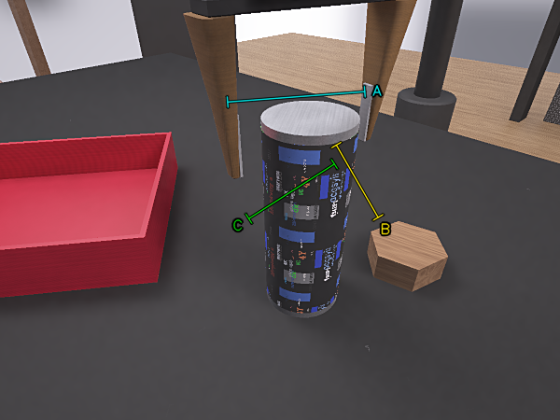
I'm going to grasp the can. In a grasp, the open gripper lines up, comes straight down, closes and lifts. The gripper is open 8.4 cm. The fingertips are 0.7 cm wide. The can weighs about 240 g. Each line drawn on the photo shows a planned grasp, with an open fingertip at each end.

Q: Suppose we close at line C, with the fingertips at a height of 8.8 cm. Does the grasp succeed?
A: Yes
